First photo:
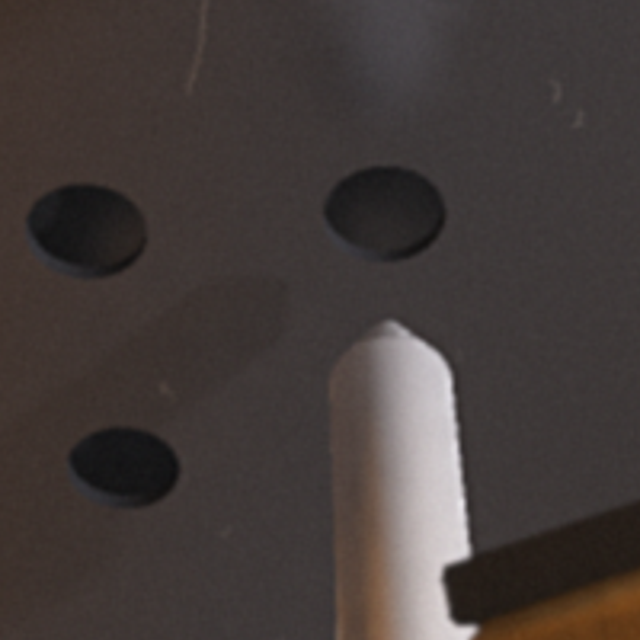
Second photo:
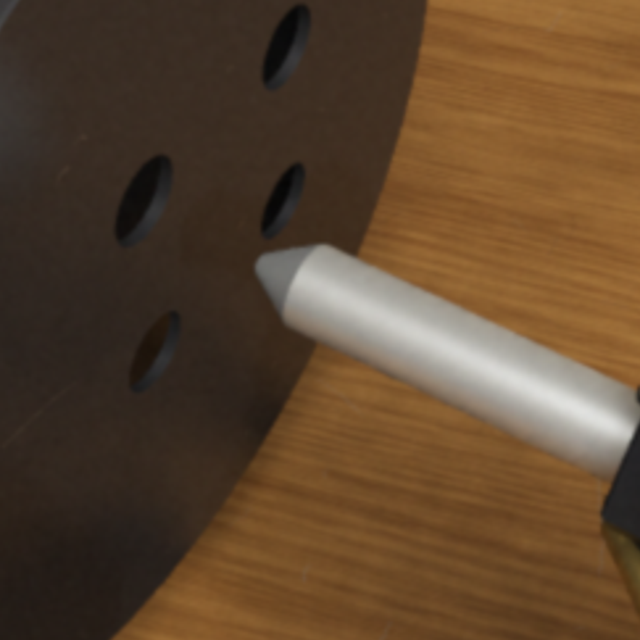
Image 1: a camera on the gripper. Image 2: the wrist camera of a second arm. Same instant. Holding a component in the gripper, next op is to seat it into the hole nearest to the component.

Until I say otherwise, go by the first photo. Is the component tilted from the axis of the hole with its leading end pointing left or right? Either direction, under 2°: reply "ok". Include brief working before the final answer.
Leading end at (386, 331)
30 mm back along its center line: (405, 599)
If it were straight, that would be at (404, 599)
The difference has a component of 1.0 px right
At about 12.61 px/mm, that's 1.0 / 12.61 = 0.1 mm
Its rear end leans asin(0.1 / 30) = 0° that way
=> ok

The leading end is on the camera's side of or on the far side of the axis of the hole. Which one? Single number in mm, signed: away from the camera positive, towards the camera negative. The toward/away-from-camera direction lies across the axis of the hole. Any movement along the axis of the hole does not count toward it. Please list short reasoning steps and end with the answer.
The first photo: leading end at (386, 331), hole at (384, 215)
The second photo: leading end at (260, 263), hole at (144, 201)
Let g be the gap along the axis, d the offset away from the first photo's camera, and s the offset to the right in the first photo
s ≈ -0.5 mm
In the first photo it looks 10.6 mm out along the axis: 0.64 g + 0.77 d = 10.6
In the second photo it looks 15.7 mm out along the axis: 0.91 g + 0.25 d - 0.33 s = 15.7
Solving: g = 17.2 mm, d = -0.5 mm
=> -0.5

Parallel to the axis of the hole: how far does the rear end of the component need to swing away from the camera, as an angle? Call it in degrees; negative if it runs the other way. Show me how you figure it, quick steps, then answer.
If it were straight, the component would be seen about 43° from end-on
It's seen about 43° from end-on
Its rear end leans 43 - 43 = 0°
=> 0

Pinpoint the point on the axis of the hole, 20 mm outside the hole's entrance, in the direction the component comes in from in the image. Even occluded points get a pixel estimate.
(394, 357)

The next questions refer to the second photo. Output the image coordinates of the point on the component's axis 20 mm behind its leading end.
(405, 333)

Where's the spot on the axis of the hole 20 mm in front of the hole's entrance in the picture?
(283, 267)

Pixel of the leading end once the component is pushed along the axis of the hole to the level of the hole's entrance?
(142, 206)

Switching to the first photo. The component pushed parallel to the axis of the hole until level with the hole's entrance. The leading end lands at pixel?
(378, 211)

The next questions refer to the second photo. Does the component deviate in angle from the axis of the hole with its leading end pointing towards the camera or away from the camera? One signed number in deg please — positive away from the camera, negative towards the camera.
0
